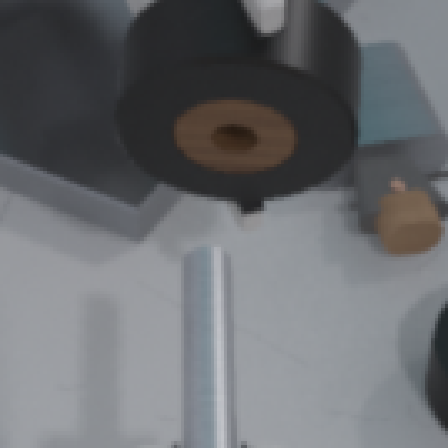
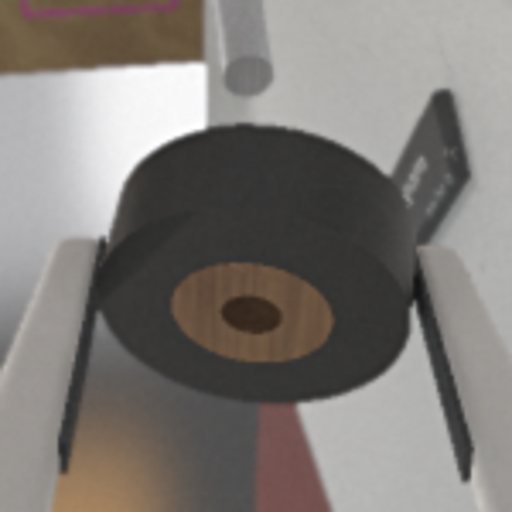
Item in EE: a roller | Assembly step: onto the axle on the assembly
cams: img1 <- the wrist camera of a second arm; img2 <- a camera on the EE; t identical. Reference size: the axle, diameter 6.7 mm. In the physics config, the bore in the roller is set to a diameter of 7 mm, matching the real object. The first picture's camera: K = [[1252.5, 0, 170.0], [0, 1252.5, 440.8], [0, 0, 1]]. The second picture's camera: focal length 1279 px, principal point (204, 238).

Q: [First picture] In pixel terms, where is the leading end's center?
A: (234, 138)
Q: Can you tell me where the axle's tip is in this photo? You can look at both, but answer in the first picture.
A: (206, 262)
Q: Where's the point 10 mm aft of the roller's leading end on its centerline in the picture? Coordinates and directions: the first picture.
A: (239, 81)
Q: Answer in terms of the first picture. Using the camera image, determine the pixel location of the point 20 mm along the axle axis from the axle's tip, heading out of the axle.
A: (204, 156)
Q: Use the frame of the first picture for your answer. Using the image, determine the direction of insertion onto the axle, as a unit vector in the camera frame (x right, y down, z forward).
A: [0.00, 0.84, -0.54]
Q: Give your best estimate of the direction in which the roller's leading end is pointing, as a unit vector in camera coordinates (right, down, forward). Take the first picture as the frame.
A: [-0.09, 0.93, -0.35]
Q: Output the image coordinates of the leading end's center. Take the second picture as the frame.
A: (265, 227)
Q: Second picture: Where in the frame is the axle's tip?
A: (248, 76)
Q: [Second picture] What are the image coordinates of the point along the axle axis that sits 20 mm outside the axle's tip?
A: (262, 178)
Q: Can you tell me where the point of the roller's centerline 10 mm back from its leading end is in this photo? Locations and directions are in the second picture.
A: (255, 292)
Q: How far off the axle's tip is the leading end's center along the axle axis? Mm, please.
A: 23.7 mm
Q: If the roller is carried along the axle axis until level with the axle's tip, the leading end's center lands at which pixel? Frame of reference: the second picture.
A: (248, 103)
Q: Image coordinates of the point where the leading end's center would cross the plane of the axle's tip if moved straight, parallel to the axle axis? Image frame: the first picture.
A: (239, 263)
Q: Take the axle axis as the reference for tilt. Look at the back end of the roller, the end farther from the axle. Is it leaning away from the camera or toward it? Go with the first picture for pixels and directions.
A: Toward it
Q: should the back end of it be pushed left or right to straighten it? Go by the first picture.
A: left
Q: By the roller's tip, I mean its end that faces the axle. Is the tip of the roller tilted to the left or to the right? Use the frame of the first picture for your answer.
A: The tip is tilted to the left.
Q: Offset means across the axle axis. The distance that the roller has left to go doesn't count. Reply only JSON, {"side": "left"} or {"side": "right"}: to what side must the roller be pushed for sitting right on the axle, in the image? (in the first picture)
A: {"side": "left"}
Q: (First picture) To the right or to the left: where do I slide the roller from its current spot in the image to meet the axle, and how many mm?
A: To the left, 4.5 mm
